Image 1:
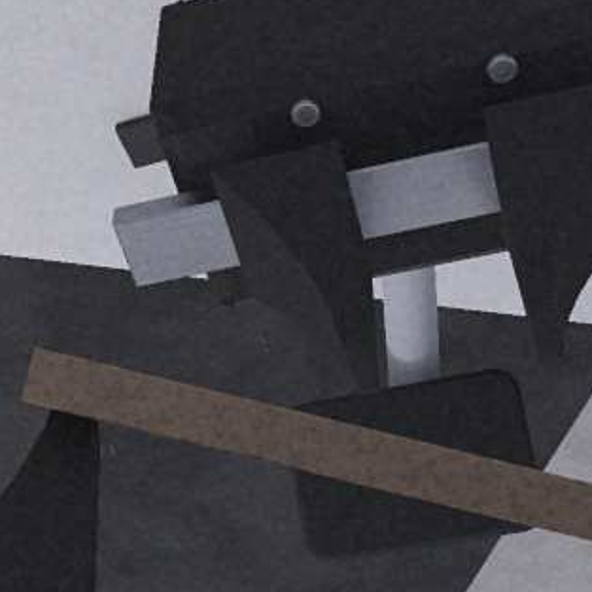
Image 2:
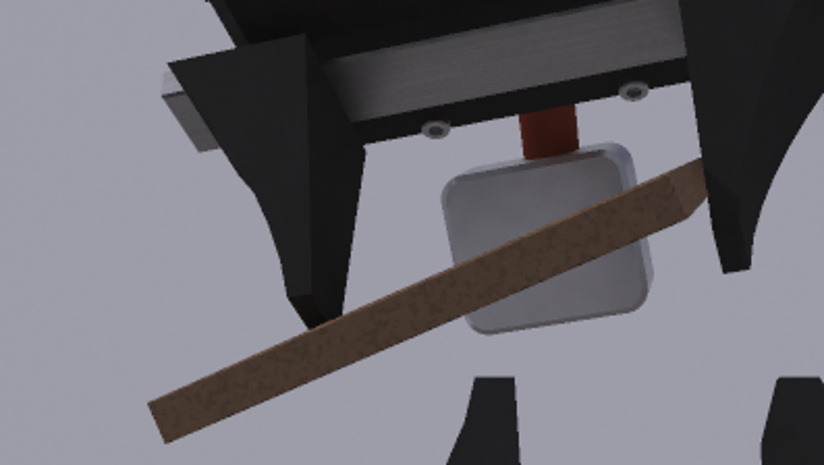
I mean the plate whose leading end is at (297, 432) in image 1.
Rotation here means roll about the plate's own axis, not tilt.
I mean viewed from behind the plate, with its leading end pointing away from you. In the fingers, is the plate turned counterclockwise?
No
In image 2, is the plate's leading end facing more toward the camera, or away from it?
Toward
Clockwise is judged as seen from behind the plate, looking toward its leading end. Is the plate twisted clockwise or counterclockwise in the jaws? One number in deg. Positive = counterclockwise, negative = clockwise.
-13.7
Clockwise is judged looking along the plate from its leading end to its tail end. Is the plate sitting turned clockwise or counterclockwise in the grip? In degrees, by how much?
Counterclockwise, 13.7°
